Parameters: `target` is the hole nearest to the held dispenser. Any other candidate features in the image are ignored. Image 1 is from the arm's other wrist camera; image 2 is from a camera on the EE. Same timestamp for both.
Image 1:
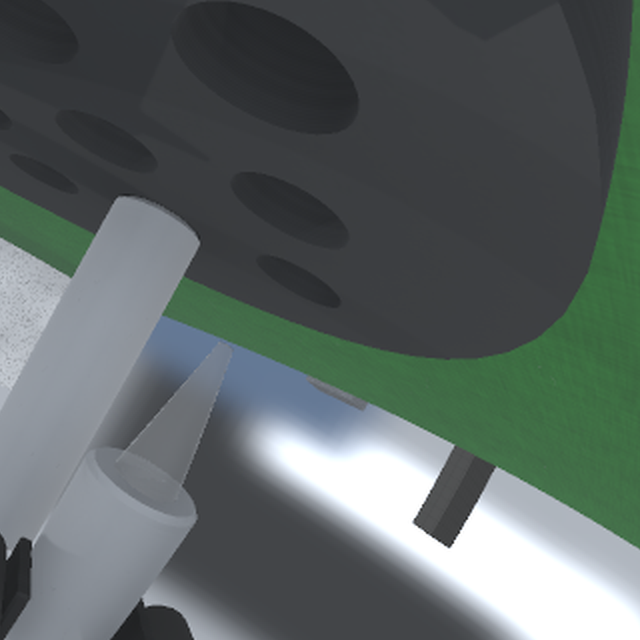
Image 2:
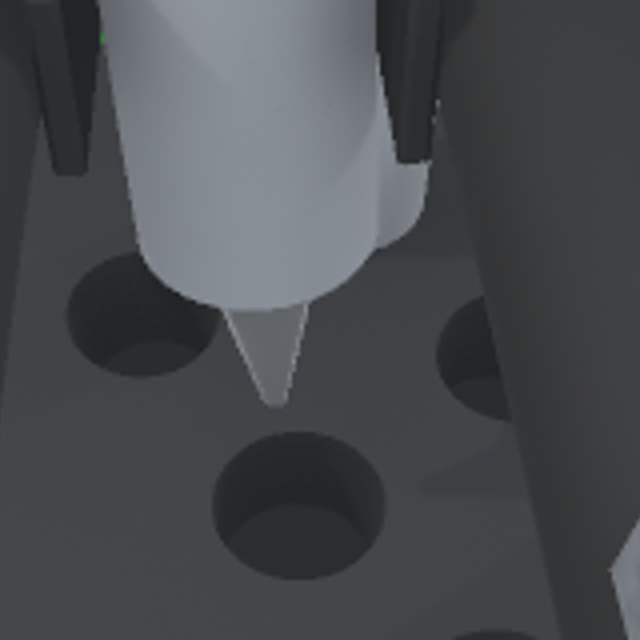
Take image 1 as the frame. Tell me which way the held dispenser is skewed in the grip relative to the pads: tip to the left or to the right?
Left

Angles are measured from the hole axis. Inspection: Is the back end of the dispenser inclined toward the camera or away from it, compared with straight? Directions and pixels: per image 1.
The back end is inclined 10° away from the camera.

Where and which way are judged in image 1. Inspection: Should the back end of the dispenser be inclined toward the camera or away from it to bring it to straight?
The back end should be inclined 10° toward the camera.

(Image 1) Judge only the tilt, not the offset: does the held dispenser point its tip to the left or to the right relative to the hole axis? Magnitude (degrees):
1° right

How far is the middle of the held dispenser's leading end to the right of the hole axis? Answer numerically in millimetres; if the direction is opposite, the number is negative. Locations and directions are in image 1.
1

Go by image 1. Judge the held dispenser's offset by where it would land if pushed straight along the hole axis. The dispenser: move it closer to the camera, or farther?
Closer

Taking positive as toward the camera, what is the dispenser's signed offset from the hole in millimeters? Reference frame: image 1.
-4 mm

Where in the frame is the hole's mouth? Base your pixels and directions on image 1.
[289, 211]

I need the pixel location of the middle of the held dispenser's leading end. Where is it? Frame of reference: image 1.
[226, 345]

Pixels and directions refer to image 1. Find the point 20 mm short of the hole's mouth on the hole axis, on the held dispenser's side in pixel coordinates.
[226, 332]

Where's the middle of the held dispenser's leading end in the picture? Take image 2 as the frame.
[275, 398]

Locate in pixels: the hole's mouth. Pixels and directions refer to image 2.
[298, 504]

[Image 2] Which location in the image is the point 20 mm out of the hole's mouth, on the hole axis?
[300, 431]

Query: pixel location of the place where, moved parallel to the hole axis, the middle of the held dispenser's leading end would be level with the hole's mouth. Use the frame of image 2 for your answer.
[276, 478]

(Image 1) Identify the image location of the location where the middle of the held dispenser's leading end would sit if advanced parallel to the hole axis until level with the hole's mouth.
[291, 223]

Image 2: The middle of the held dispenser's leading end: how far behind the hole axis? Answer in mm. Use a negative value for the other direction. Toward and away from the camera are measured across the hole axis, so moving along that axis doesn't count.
3

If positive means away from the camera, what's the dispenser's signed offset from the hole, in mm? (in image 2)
+3 mm
